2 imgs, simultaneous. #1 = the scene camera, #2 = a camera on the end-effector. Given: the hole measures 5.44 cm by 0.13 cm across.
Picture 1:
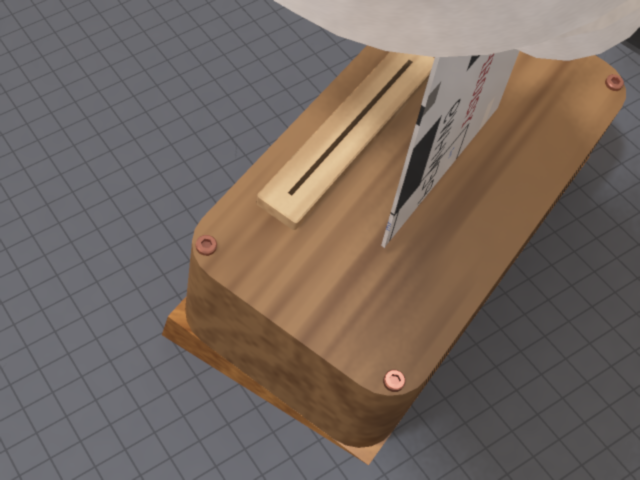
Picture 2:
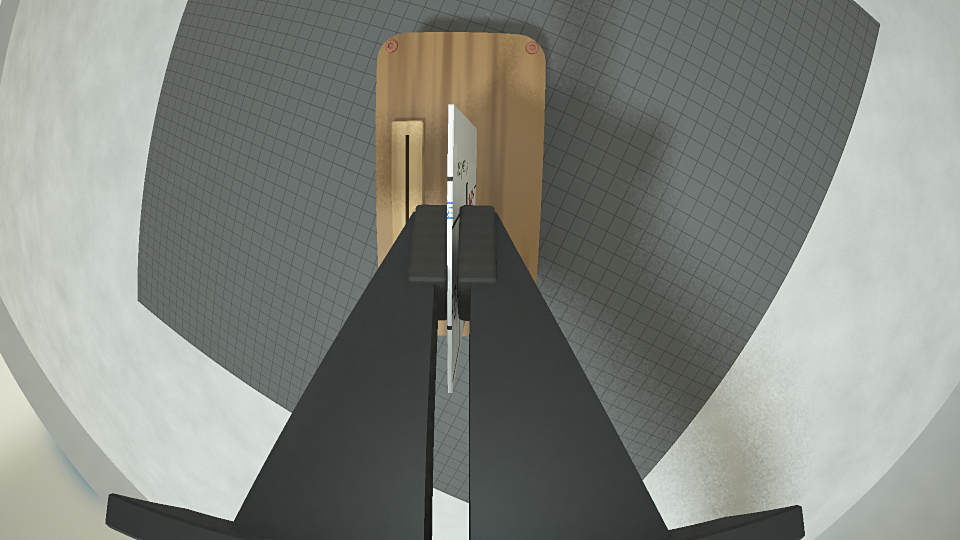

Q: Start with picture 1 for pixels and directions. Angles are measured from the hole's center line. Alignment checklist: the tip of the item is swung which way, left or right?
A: right
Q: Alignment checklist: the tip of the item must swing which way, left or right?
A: left
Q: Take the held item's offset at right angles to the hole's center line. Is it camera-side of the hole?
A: Yes.
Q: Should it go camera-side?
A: No.
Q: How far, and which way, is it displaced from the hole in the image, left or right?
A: 25.1 mm right
